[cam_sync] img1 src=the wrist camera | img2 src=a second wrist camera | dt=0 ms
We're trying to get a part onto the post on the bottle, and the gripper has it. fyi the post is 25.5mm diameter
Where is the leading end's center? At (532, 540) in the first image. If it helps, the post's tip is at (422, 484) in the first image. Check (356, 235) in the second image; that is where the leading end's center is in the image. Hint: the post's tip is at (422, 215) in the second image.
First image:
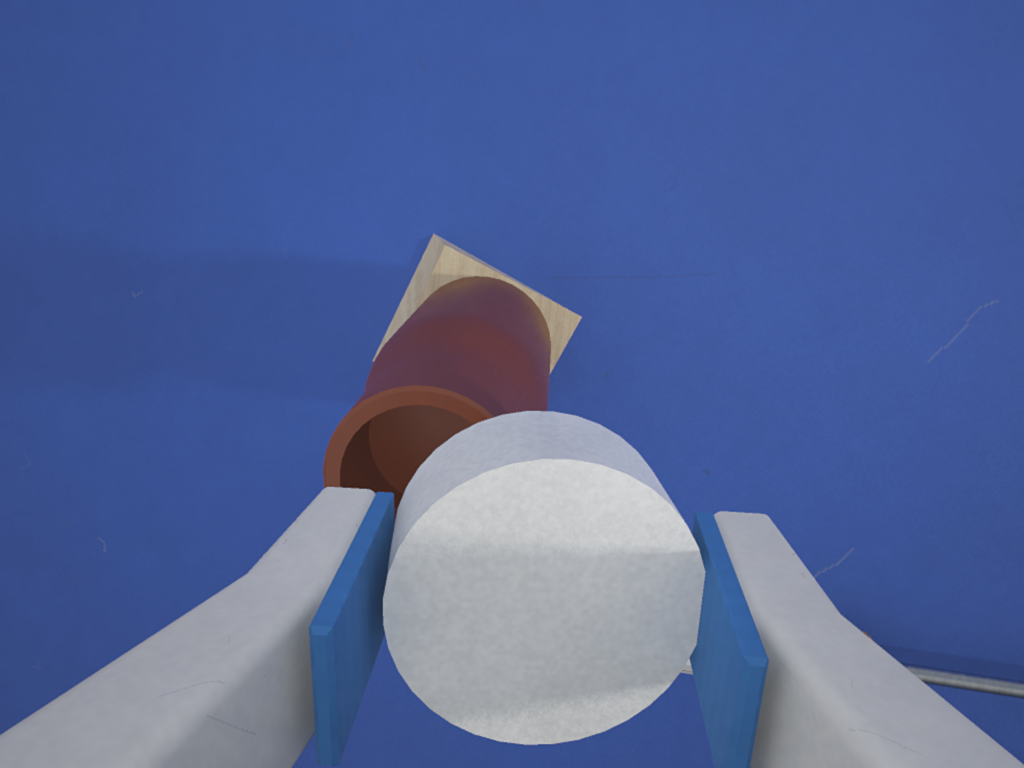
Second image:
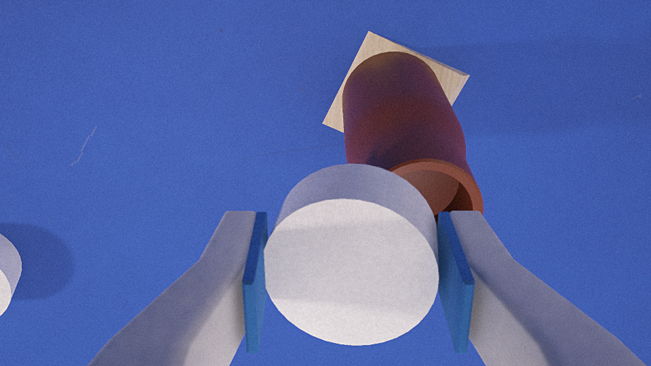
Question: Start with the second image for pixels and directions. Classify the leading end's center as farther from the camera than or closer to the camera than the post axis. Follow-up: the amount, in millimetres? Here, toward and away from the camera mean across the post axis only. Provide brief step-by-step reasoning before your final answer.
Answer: The second image: leading end at (356, 235), post at (422, 215)
The first image: leading end at (532, 540), post at (422, 484)
Let g be the gap along the axis, d the offset away from the second image's camera, and s the offset to the right in the second image
s ≈ -13.8 mm
In the second image it looks 0.5 mm out along the axis: 0.52 g + 0.85 d + 0.08 s = 0.5
In the first image it looks 1.2 mm out along the axis: 0.44 g - 0.76 d + 0.47 s = 1.2
Solving: g = 10.1 mm, d = -4.3 mm
Answer: Closer, 4.3 mm
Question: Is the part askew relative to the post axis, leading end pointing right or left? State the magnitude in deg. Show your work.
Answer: Leading end at (356, 235)
10 mm back along its center line: (350, 264)
If it were straight, that would be at (358, 264)
The difference has a component of 7.6 px left
At about 5.56 px/mm, that's 7.6 / 5.56 = 1.4 mm
Its back end leans asin(1.4 / 10) = 8° that way, so its leading end points right
Answer: Right, 8°
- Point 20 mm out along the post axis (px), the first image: (387, 566)
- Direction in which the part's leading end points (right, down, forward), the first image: [-0.08, -0.29, 0.96]
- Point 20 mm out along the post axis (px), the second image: (437, 270)
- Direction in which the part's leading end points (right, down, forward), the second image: [0.14, -0.46, 0.88]
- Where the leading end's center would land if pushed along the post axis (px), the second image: (354, 209)
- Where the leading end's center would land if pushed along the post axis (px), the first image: (535, 501)
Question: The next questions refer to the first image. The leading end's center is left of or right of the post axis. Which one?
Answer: Right
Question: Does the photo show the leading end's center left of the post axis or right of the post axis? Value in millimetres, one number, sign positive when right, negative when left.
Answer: 14.3
